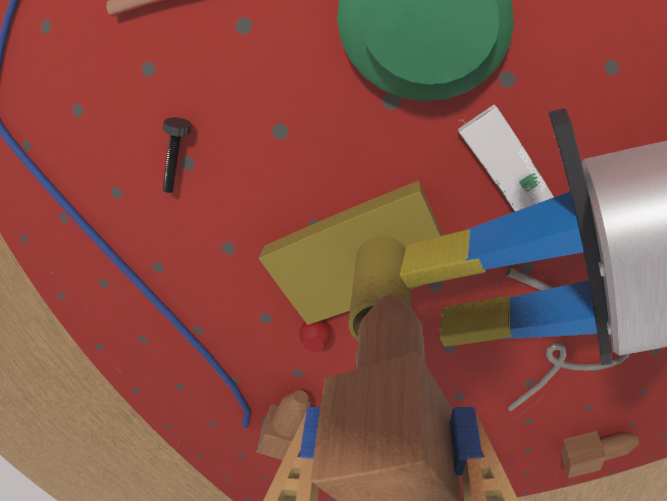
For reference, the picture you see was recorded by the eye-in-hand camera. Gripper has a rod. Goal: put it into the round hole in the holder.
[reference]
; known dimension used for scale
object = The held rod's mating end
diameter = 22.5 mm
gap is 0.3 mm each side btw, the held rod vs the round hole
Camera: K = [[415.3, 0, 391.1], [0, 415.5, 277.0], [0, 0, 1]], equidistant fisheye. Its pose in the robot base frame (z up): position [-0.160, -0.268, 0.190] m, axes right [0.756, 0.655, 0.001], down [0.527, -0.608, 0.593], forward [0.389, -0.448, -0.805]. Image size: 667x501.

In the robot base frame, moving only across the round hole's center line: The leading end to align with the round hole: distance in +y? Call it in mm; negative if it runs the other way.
-15.8

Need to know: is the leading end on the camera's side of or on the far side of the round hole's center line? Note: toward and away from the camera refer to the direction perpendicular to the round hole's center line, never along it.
camera's side

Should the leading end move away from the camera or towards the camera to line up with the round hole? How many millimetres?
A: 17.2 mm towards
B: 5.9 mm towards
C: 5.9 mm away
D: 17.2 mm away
D

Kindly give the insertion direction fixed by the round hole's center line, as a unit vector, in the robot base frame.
[0.00, 0.00, -1.00]

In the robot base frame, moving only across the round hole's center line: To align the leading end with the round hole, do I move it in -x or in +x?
+x

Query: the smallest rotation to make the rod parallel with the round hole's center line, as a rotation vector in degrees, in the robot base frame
[0, 0, 0]

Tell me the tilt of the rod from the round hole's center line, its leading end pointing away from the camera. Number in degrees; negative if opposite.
0

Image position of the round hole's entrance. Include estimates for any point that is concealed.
x=380, y=326

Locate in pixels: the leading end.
x=390, y=306

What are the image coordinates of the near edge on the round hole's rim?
x=380, y=305

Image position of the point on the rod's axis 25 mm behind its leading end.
x=390, y=355

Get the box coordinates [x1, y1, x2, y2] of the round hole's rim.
[352, 305, 407, 345]

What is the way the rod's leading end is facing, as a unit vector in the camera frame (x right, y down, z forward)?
[0.00, -0.59, 0.80]

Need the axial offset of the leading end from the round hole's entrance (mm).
7.2

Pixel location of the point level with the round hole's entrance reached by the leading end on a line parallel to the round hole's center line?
x=390, y=294

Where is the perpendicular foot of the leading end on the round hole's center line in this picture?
x=379, y=338

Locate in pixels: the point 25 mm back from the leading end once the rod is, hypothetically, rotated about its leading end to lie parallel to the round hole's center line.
x=390, y=355
